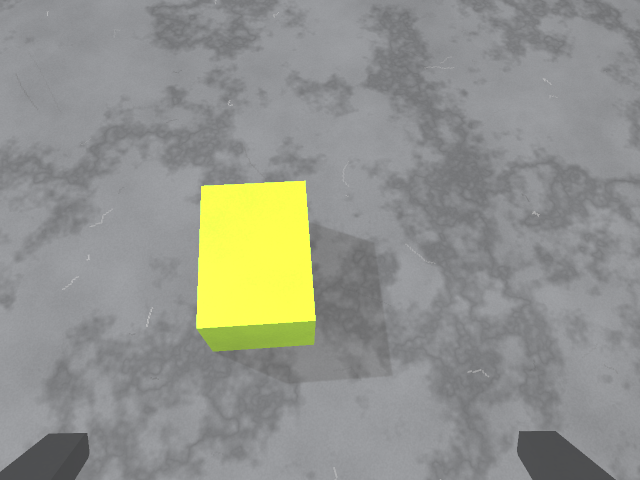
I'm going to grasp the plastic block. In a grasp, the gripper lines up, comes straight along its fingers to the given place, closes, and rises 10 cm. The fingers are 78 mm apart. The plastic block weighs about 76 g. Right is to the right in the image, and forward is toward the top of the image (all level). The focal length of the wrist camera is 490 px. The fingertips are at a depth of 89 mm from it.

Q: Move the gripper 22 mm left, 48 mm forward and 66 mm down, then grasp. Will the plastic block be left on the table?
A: Yes
